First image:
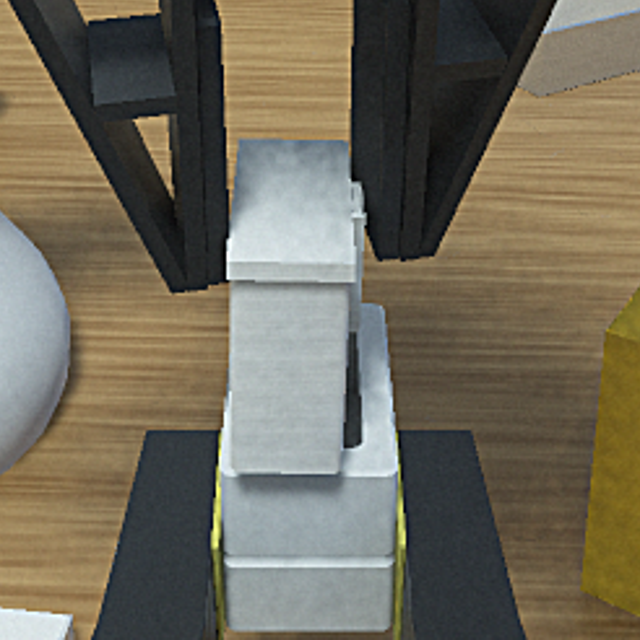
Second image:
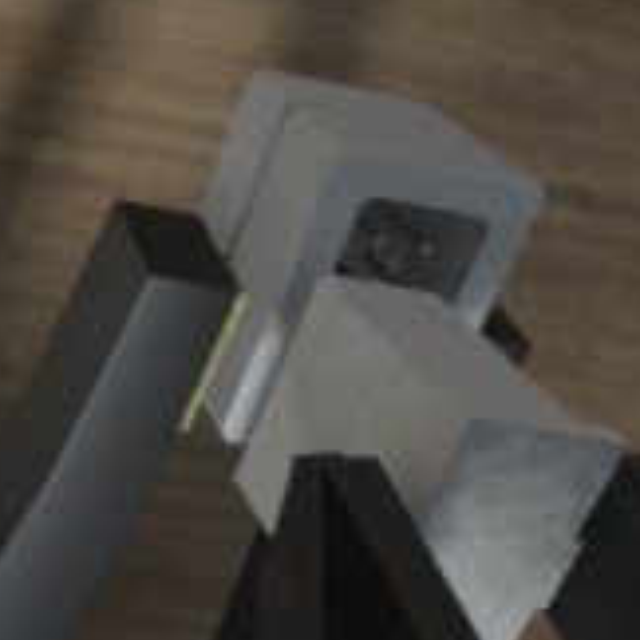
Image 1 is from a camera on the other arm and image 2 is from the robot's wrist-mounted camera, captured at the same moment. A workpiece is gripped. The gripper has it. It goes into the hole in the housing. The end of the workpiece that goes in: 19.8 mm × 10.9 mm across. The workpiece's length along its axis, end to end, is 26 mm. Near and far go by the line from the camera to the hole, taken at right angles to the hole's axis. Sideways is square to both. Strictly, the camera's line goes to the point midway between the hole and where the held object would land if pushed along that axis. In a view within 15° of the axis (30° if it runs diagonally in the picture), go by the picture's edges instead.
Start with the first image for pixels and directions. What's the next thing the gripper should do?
Shift the workpiece 2.3 mm to the right and 5.9 mm away from the viewer. Then push it straight in.
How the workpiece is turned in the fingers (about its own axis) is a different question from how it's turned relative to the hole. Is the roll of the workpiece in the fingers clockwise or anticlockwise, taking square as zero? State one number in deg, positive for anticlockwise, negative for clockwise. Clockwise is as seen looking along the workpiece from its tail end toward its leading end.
-11
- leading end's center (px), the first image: (287, 403)
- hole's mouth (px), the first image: (308, 379)
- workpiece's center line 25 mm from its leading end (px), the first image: (292, 200)
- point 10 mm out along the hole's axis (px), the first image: (308, 305)
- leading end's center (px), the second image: (334, 391)
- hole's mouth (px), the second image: (378, 320)
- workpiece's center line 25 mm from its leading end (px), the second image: (474, 560)
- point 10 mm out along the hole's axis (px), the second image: (428, 375)
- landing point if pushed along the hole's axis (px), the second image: (325, 379)
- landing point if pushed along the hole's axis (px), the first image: (287, 419)
